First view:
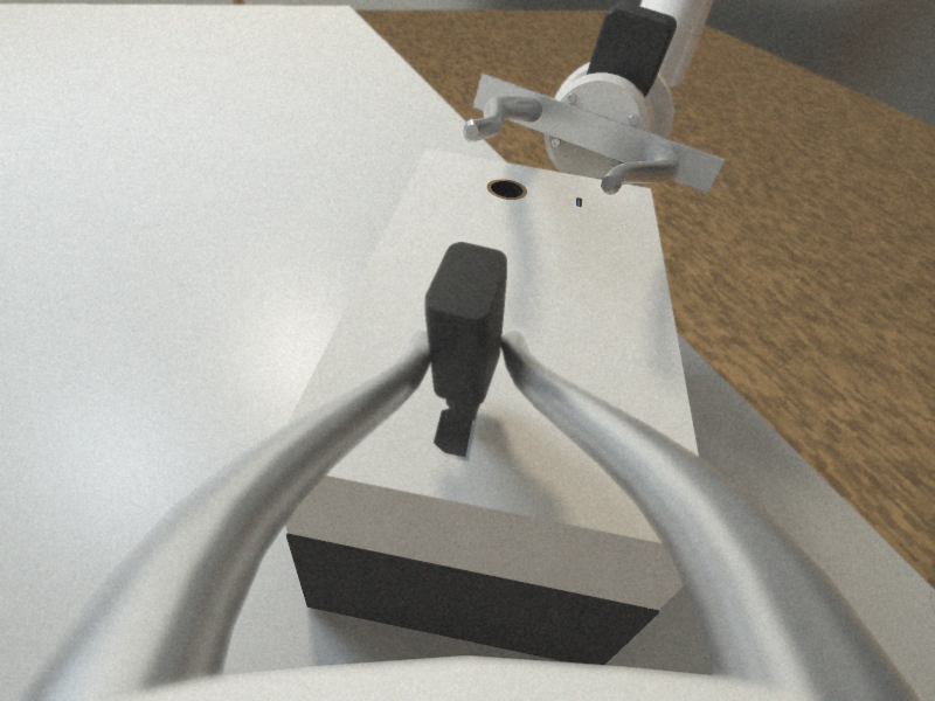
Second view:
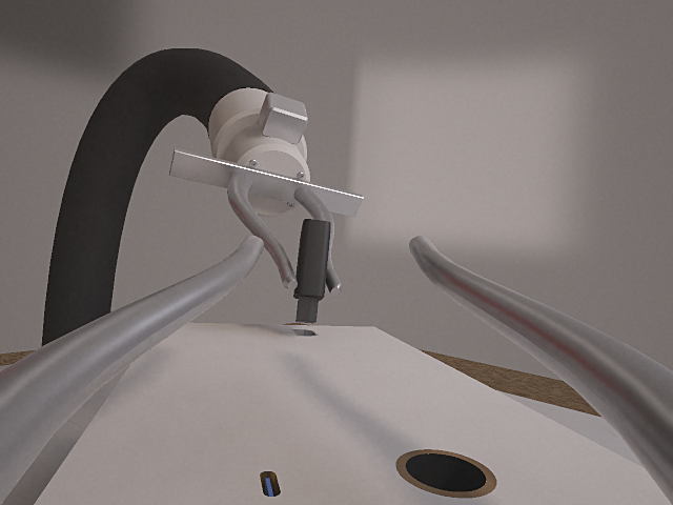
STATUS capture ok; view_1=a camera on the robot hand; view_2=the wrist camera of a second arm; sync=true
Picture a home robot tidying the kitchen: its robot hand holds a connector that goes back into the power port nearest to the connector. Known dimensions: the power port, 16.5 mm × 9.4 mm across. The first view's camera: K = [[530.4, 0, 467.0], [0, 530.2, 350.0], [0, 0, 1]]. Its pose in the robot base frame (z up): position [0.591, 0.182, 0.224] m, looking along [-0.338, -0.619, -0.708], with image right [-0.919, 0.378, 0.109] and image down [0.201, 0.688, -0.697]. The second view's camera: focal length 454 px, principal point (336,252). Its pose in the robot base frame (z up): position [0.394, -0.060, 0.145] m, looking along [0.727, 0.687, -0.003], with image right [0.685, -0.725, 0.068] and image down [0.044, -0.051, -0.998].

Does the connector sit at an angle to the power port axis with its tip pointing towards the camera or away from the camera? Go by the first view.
away

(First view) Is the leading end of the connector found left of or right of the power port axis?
right

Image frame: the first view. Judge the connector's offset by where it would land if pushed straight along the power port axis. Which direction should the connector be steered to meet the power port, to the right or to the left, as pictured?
It should be steered to the left.

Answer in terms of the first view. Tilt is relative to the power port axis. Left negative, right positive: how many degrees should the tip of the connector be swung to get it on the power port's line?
-5.1°

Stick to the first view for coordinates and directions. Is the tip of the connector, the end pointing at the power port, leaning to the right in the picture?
Yes

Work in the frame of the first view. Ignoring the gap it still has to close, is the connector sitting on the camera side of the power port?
No

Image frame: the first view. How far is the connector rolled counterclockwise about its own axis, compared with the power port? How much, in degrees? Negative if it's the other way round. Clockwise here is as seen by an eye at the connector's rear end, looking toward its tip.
-8.2

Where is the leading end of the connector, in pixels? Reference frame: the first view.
(467,392)

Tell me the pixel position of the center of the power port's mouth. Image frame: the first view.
(453,429)

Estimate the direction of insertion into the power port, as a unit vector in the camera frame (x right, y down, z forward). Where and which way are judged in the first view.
[-0.11, 0.70, 0.71]

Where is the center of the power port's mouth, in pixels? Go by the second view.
(305,332)

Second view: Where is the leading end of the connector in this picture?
(305,322)

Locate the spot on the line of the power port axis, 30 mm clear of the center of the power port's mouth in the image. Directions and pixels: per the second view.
(309,272)

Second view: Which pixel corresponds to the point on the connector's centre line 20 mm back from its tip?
(310,280)

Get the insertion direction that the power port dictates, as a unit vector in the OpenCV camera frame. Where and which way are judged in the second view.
[-0.07, 1.00, 0.00]

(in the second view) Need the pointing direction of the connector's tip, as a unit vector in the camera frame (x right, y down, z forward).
[-0.09, 0.97, -0.21]

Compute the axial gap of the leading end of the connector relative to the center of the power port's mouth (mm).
6.8

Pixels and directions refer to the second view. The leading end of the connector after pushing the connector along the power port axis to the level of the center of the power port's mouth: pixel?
(304,336)

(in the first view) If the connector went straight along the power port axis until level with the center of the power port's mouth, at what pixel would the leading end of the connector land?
(465,406)

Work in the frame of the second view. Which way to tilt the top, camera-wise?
Toward the camera.
